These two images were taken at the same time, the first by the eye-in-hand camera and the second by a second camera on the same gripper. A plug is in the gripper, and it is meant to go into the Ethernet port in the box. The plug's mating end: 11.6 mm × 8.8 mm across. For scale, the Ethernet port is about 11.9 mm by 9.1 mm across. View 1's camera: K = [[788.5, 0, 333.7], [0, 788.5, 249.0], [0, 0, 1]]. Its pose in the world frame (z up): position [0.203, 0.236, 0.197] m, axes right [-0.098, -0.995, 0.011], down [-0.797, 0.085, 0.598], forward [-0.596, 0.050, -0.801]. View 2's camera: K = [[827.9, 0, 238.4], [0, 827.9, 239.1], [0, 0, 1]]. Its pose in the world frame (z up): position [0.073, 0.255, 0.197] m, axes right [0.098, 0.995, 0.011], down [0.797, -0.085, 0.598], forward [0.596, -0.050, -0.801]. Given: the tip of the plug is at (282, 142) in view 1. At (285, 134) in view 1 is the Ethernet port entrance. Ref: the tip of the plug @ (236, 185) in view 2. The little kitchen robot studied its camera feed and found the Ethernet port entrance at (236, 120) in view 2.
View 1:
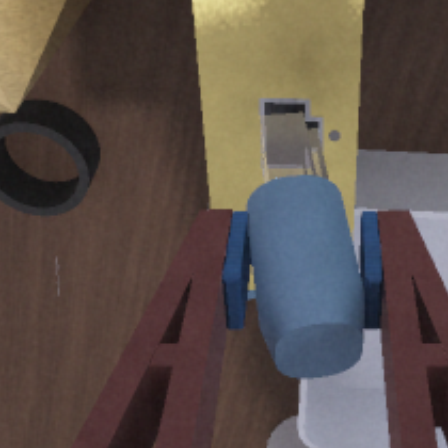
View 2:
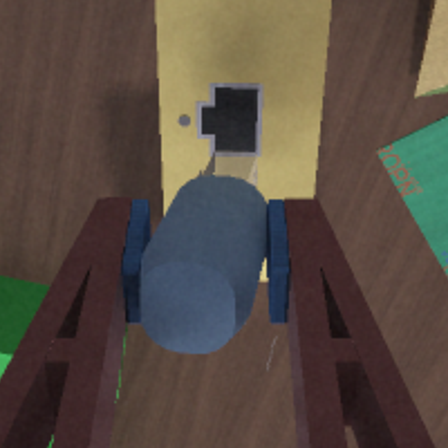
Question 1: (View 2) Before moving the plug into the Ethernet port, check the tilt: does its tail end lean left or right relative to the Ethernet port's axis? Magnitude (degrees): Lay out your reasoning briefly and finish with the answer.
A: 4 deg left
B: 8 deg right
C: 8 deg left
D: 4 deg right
Tip at (236, 185)
30 mm back along its center line: (202, 271)
If it were straight, that would be at (238, 314)
The difference has a component of 34.7 px left
At about 7.96 px/mm, that's 34.7 / 7.96 = 4.4 mm
Its tail end leans asin(4.4 / 30) = 8° that way, so its tip points right
Answer: C

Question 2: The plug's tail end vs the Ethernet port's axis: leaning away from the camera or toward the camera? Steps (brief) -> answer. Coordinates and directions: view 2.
Tip at (236, 185)
30 mm back along its center line: (202, 271)
If it were straight, that would be at (238, 314)
The difference has a component of 38.3 px toward the camera
At about 6.07 px/mm, that's 38.3 / 6.07 = 6.3 mm
Its tail end leans asin(6.3 / 30) = 12° that way, so its tip points away from the camera
Answer: toward

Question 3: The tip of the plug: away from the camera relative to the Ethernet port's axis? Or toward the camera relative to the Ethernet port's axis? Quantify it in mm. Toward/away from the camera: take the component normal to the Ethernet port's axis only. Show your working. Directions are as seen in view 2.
View 2: tip at (236, 185), Ethernet port at (236, 120)
View 1: tip at (282, 142), Ethernet port at (285, 134)
Let g be the gap along the axis, d the offset away from view 2's camera, and s the offset to the right in view 2
s ≈ -0.2 mm
In view 2 it looks 10.0 mm out along the axis: 0.48 g + 0.88 d = 10.0
In view 1 it looks 1.2 mm out along the axis: 0.48 g - 0.87 d + 0.1 s = 1.2
Solving: g = 11.6 mm, d = 5.0 mm
Answer: 5.0 mm away

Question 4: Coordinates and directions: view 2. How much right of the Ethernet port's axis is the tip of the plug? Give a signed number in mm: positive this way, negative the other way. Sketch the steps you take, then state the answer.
Tip at (236, 185), Ethernet port at (236, 120)
Gap along the axis ≈ 11.8 mm
Pushed straight in, it lands at (235, 147)
Its miss has a component of 1.1 px left
Scale that way ≈ 6.02 px/mm
Offset = 1.1 / 6.02 = 0.2 mm
Answer: -0.2
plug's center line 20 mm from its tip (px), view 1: (298, 236)
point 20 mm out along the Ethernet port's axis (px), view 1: (280, 198)
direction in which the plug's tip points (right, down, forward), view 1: [-0.16, -0.74, 0.65]
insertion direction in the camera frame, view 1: [-0.01, -0.60, 0.80]
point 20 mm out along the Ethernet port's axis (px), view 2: (237, 187)
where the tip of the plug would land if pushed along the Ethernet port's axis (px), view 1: (285, 107)

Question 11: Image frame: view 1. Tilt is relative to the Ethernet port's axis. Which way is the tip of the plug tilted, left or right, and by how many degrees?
Left, 10 degrees

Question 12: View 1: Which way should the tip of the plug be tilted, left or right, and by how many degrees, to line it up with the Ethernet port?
Right, 10 degrees

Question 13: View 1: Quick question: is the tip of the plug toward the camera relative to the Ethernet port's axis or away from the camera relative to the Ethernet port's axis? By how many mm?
5.0 mm toward

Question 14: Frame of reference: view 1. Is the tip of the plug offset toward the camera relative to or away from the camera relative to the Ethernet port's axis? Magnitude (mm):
5.0 mm toward
